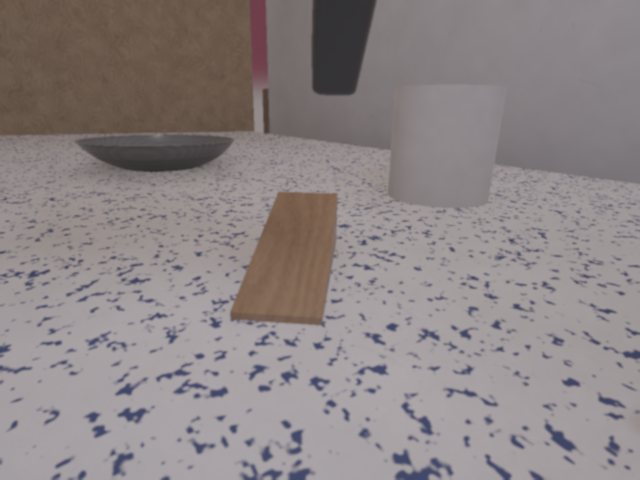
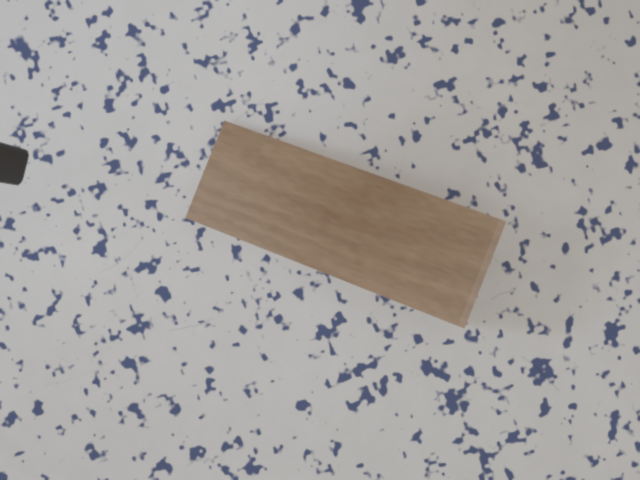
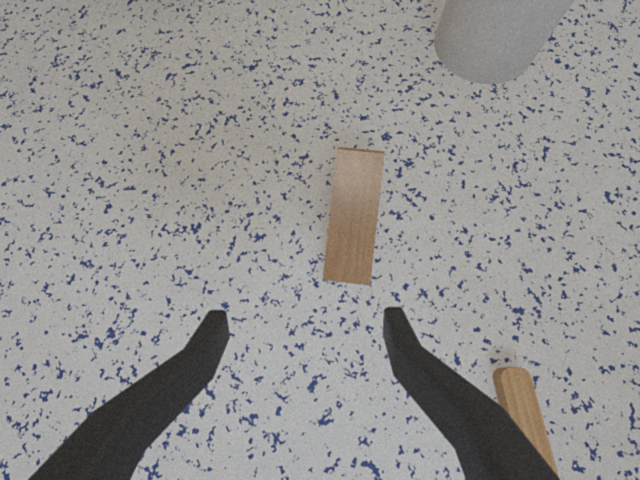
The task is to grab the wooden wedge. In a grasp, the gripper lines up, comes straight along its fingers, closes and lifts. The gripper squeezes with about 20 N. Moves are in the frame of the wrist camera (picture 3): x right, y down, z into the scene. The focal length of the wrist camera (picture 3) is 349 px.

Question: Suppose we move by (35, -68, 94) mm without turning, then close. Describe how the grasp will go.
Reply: It's held firmly, and lifts cleanly.

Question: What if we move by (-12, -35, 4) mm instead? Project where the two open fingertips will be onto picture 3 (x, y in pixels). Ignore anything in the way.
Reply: (203, 247) and (354, 244)
